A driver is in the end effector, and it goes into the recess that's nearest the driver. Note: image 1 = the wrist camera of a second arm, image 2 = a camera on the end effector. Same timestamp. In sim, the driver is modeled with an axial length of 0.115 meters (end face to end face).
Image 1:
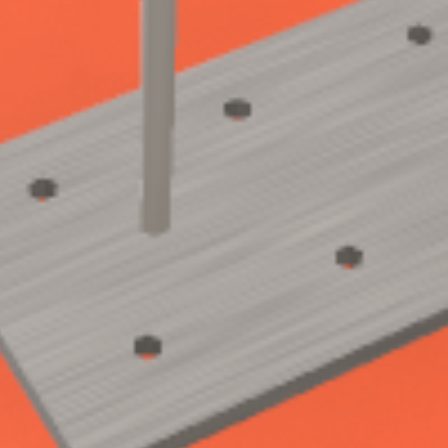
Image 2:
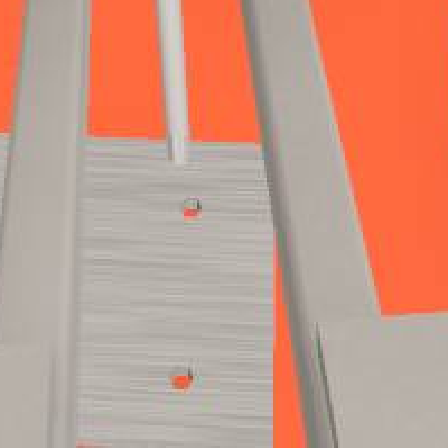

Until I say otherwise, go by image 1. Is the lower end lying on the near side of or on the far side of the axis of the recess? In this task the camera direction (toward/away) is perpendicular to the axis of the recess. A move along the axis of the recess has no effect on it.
far side
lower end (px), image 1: x=154, y=225
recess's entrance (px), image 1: x=147, y=346
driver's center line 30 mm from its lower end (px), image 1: x=158, y=58
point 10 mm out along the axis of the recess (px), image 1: x=148, y=299
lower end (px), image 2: x=179, y=155
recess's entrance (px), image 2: x=190, y=207
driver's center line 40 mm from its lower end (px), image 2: x=170, y=31
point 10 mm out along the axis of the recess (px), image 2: x=189, y=181
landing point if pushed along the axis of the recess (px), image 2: x=182, y=214
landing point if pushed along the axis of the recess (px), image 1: x=152, y=334
